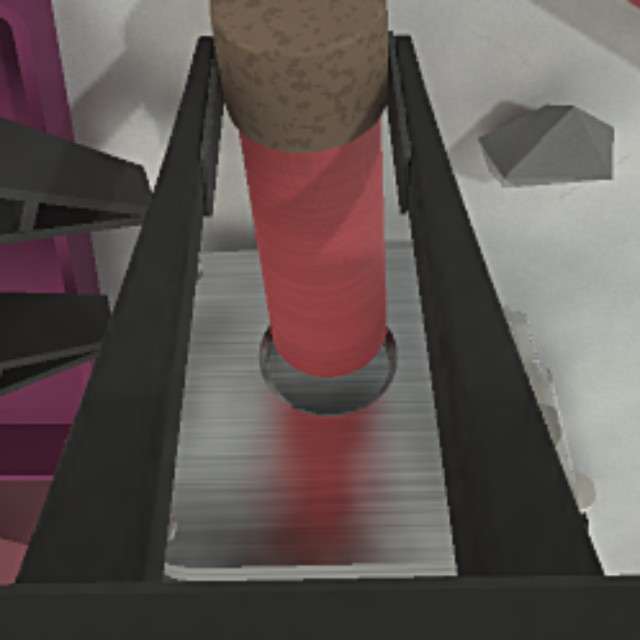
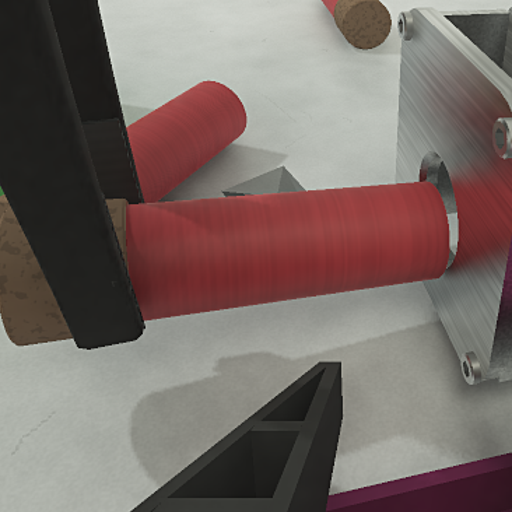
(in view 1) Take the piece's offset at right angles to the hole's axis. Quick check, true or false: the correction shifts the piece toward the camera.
True
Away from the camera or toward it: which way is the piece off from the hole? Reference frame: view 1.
away
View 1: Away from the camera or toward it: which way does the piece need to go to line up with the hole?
toward
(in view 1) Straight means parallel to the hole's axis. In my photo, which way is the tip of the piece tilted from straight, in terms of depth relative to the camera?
Away from the camera
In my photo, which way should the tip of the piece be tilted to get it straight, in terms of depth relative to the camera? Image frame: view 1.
Toward the camera
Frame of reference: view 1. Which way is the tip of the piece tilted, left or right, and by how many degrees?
Right, 2.6 degrees
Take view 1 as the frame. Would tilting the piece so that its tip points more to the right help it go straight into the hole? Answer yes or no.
no
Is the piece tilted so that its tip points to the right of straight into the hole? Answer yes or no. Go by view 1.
yes
